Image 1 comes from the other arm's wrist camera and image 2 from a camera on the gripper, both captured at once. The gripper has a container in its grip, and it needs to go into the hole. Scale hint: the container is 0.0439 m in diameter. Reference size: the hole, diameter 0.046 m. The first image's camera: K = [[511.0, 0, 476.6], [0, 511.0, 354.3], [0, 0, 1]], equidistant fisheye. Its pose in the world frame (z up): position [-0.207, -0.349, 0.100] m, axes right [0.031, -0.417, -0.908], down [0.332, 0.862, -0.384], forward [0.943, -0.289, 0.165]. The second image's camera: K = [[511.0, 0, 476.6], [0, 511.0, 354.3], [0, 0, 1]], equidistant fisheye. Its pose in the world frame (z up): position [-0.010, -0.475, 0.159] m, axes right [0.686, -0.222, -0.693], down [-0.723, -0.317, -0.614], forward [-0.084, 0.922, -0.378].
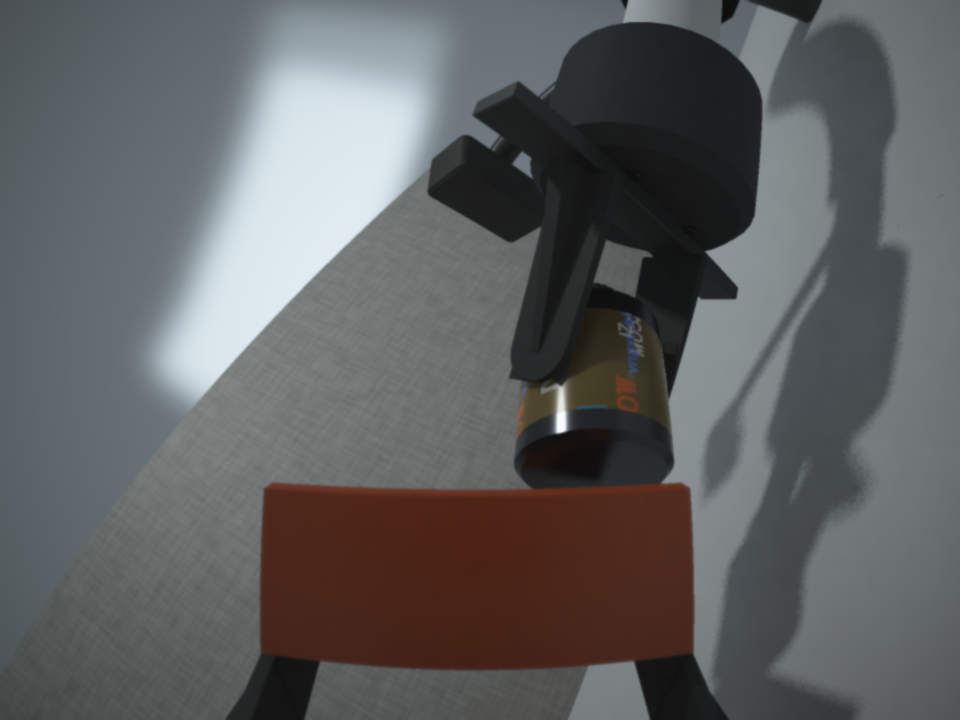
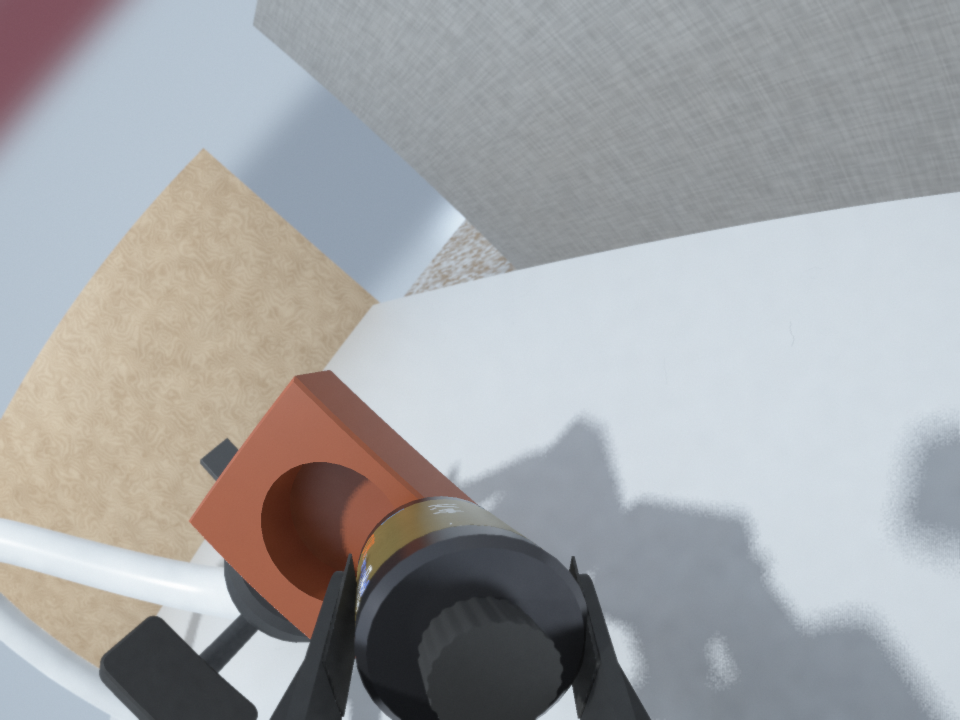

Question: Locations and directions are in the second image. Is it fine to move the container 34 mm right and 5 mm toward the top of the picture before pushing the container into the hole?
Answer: Not yet. That move goes the wrong way. Tilt the container's rear end 17 deg left and 9 deg toward the bottom of the picture, pivoting on its leading end. Move the container 34 mm left and 5 mm toward the top of the picture. Then guide it straight in.

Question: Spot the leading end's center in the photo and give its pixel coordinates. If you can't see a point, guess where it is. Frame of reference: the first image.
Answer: [594, 475]

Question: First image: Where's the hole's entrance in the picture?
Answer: [489, 501]

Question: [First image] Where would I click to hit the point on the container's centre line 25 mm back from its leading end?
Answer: [593, 398]

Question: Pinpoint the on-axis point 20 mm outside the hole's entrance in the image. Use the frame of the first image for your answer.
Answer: [488, 415]

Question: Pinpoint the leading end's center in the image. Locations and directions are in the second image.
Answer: [438, 573]

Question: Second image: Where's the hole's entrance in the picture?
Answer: [329, 536]

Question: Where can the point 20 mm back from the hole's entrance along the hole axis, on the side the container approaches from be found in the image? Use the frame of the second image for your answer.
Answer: [302, 564]

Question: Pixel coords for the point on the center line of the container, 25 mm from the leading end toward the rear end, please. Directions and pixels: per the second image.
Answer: [454, 604]

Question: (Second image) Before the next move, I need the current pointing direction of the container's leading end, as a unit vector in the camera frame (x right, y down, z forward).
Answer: [-0.21, 0.13, 0.97]

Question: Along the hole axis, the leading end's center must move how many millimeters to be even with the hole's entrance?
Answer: 7 mm

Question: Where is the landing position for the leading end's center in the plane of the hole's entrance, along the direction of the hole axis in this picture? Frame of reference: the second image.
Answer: [442, 562]

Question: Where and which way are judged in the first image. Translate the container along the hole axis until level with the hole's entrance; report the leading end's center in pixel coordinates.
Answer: [595, 502]

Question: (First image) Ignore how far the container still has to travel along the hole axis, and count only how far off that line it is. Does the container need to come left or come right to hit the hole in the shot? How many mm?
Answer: Left, 26 mm

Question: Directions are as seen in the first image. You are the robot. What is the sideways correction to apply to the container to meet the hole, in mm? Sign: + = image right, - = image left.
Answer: -26 mm
